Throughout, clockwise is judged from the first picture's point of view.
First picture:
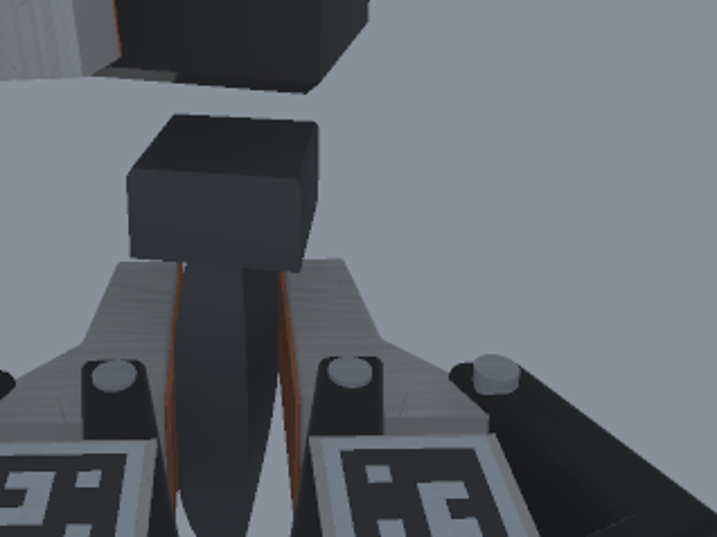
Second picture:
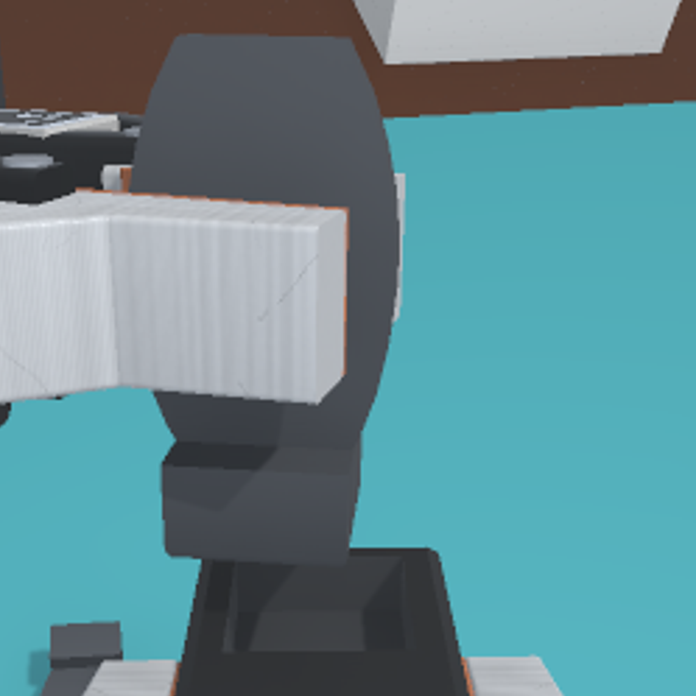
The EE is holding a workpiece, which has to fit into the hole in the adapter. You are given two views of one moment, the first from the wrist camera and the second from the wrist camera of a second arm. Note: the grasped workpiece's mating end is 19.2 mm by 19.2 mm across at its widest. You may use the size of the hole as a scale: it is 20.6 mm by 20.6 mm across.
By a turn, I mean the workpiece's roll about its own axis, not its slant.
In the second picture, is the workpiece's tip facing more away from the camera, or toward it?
away
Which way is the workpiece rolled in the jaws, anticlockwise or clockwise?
clockwise
